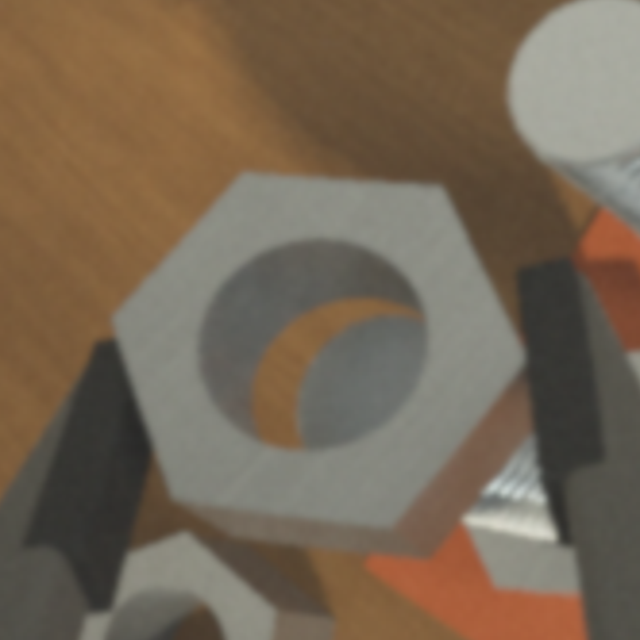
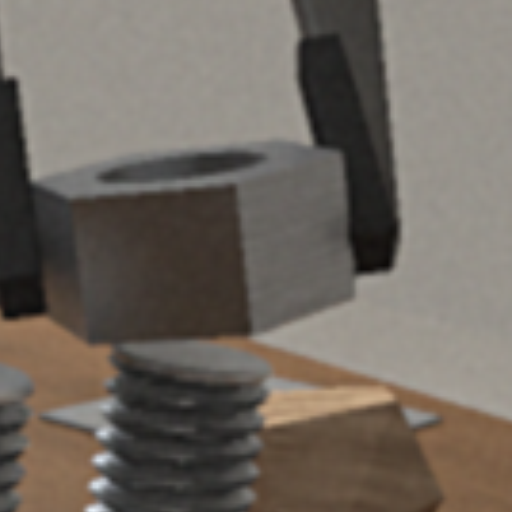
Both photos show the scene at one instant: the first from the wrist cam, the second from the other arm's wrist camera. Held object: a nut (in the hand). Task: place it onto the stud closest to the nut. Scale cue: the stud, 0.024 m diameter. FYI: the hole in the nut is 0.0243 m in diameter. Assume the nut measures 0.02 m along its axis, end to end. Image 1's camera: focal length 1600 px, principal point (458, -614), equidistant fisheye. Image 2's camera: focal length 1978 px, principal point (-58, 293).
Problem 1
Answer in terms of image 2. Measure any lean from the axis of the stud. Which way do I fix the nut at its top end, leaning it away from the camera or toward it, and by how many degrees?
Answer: Away from the camera, 4°
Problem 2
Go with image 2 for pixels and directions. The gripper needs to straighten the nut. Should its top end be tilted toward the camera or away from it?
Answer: away
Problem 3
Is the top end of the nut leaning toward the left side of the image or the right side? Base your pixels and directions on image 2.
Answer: Left side
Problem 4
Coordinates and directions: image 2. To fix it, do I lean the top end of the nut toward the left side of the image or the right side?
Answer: Right side
